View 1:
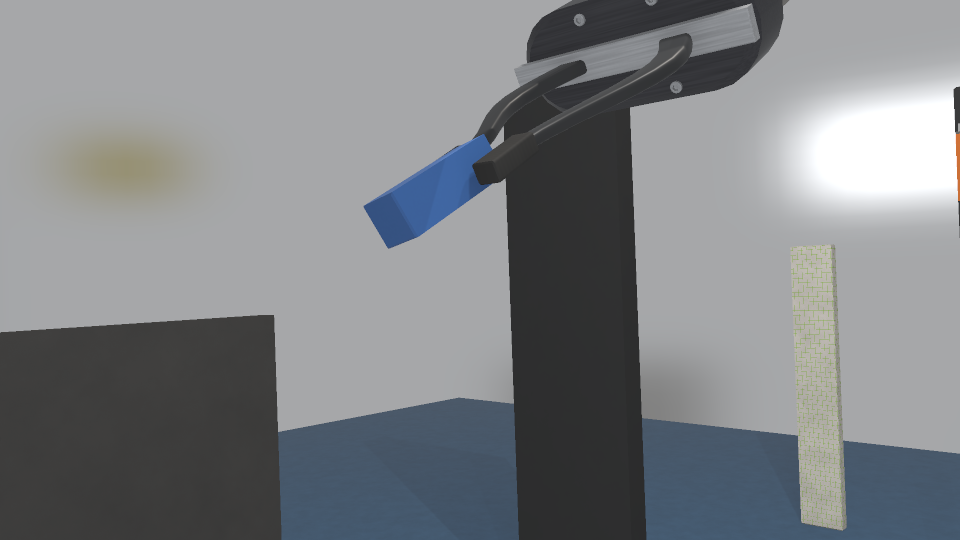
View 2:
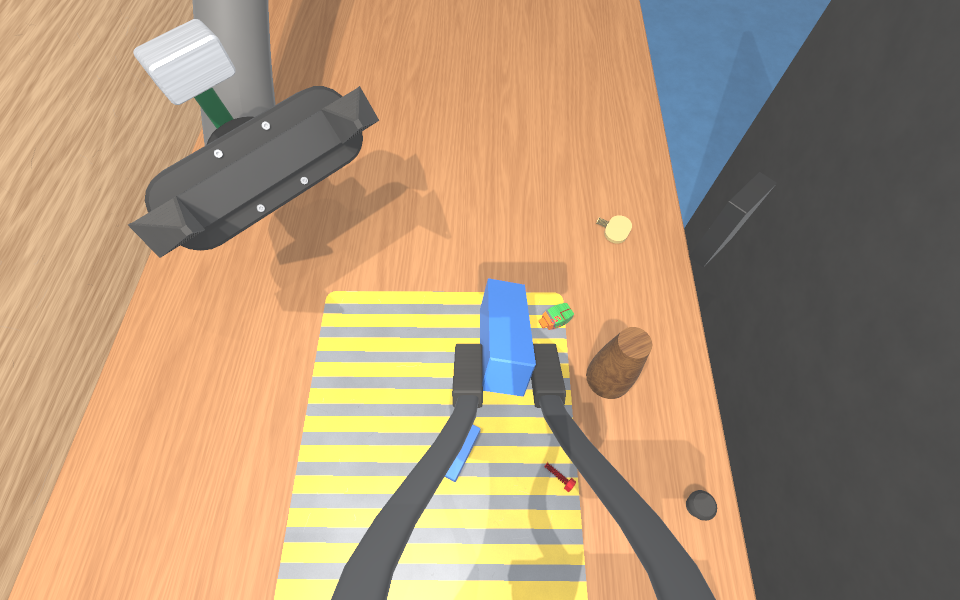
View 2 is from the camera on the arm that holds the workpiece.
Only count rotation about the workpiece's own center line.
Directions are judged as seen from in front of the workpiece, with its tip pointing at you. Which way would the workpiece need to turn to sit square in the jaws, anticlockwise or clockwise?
clockwise

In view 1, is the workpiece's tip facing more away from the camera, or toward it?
toward

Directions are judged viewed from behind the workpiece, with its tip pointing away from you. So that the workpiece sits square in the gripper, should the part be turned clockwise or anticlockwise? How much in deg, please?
12 degrees anticlockwise

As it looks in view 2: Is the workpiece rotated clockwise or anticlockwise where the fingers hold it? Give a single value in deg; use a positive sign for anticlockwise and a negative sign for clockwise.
-12
